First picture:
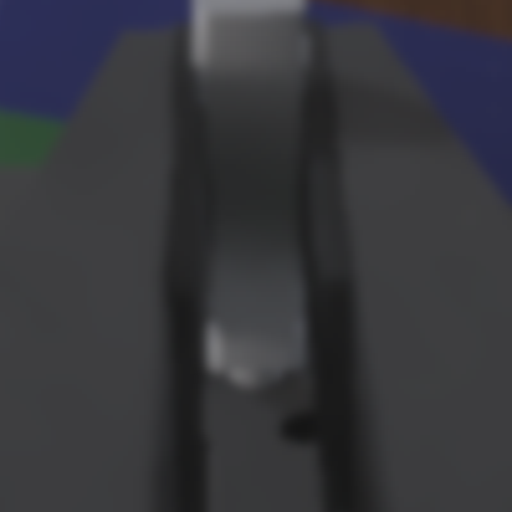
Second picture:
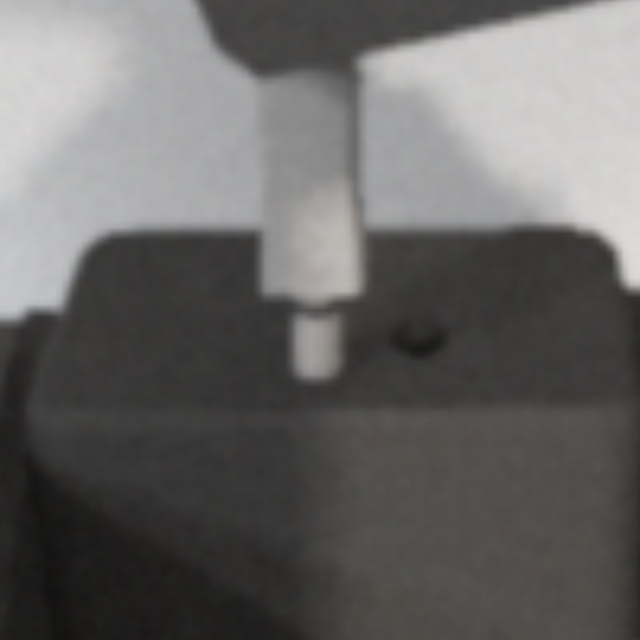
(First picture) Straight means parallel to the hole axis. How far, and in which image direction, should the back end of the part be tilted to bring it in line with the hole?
7° to the left

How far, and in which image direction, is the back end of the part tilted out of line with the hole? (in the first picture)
7° to the right

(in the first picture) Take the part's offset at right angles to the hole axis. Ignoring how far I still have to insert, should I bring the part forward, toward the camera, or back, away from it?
I should bring it forward.

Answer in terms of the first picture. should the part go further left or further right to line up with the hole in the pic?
further right

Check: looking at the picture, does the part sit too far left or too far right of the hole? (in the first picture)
Too far left
